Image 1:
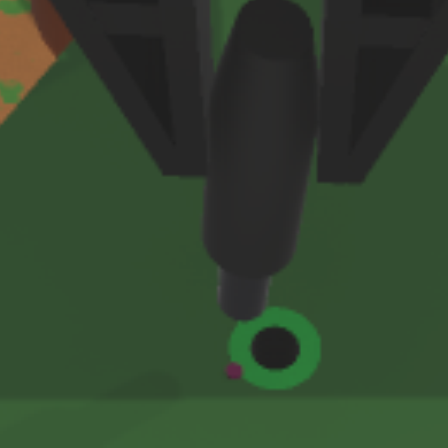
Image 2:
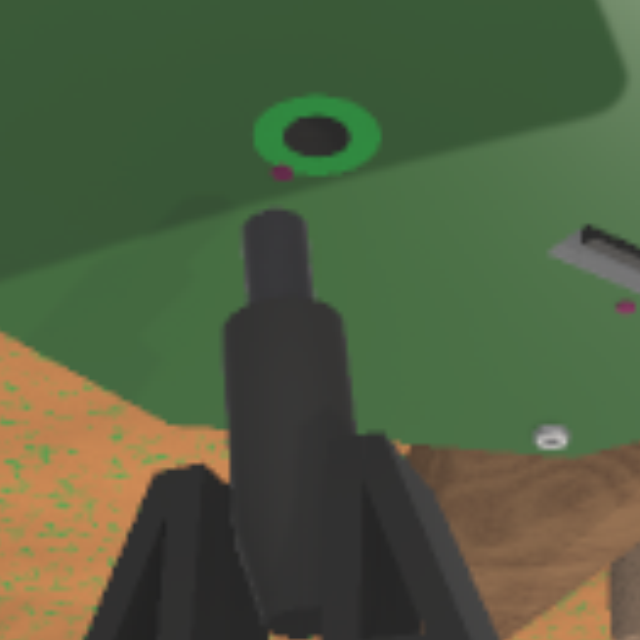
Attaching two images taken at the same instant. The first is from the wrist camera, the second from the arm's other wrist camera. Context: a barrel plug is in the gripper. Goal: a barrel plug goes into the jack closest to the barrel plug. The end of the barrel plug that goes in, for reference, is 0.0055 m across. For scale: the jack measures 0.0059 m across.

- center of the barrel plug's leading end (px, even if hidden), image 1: (241, 304)
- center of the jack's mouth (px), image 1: (275, 348)
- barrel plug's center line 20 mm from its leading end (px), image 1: (257, 170)
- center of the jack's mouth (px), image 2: (316, 136)
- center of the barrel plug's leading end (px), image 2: (273, 222)
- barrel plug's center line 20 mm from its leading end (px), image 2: (291, 430)
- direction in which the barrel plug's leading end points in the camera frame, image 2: [-0.10, -0.93, 0.37]
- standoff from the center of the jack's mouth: 8 mm
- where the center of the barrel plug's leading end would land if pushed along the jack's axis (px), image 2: (276, 147)
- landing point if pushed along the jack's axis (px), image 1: (243, 347)
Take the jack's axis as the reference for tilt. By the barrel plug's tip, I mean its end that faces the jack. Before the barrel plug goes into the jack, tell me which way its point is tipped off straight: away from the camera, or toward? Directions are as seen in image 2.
Away
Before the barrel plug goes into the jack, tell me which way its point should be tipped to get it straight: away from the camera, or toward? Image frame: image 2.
Toward
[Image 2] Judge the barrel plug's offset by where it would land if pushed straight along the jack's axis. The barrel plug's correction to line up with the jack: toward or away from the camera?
Toward
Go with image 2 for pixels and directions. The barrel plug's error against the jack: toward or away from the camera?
Away
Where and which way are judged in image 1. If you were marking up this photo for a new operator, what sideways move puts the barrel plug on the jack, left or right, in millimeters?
Right, 4 mm
